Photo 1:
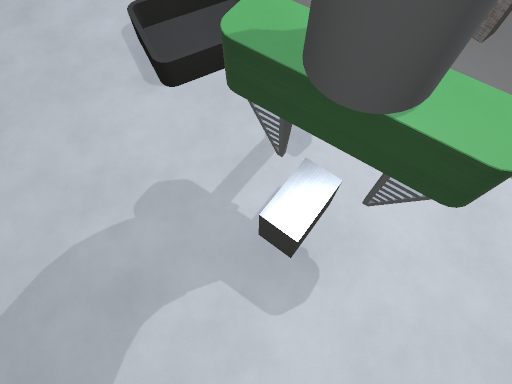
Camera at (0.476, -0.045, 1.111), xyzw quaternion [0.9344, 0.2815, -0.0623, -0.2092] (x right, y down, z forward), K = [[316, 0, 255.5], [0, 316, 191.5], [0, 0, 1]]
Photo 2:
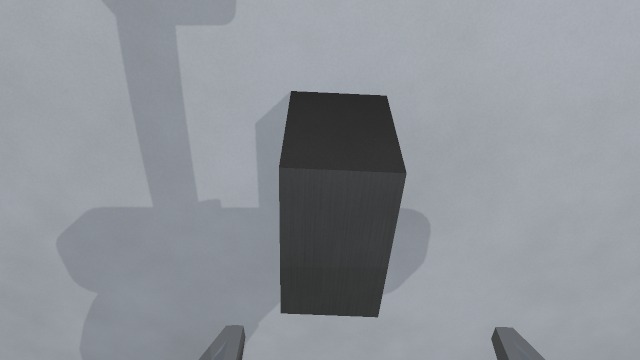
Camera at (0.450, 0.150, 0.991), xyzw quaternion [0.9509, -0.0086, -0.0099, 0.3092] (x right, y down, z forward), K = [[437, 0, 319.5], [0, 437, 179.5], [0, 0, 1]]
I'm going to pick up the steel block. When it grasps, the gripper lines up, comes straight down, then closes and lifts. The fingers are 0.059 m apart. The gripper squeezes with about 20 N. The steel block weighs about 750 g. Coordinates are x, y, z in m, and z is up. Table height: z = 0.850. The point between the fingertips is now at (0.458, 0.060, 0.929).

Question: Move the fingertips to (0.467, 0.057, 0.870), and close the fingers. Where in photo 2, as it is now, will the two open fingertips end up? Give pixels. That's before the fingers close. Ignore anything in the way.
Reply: (295, 190) and (464, 191)

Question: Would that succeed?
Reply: No

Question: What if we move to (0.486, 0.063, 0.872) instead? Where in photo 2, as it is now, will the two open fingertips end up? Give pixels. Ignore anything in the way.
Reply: (350, 179) and (526, 180)

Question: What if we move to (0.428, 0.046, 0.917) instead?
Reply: (148, 325) and (358, 326)
